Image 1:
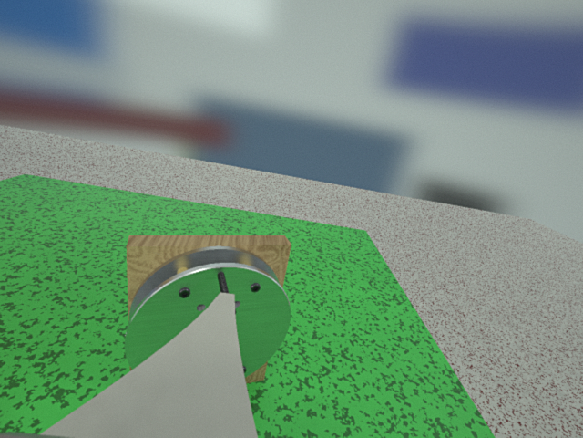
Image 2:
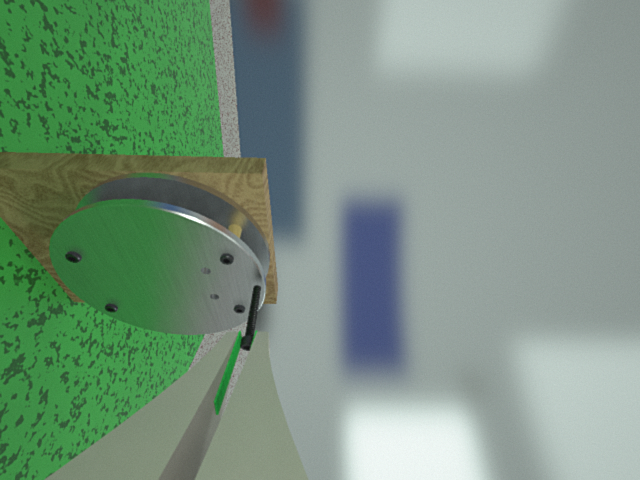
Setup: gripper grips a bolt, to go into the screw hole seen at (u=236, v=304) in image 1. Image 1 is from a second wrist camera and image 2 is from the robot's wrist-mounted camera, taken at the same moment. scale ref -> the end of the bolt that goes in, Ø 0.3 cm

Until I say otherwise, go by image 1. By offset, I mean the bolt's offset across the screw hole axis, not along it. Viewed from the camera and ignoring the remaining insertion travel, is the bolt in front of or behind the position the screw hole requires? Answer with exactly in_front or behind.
in_front
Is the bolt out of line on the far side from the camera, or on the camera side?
On the camera side, 20 mm.
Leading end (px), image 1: [220, 274]
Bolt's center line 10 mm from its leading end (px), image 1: [223, 289]
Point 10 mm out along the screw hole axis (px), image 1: [241, 319]
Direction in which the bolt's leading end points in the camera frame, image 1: [-0.34, -0.40, 0.85]
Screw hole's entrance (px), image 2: [214, 296]
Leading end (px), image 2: [257, 287]
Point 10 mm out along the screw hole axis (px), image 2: [208, 319]
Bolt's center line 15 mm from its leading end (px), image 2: [251, 322]
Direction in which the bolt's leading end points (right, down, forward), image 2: [-0.01, -0.68, 0.74]
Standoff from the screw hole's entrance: 2 mm
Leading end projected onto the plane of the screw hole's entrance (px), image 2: [258, 282]
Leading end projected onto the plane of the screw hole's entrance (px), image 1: [219, 271]
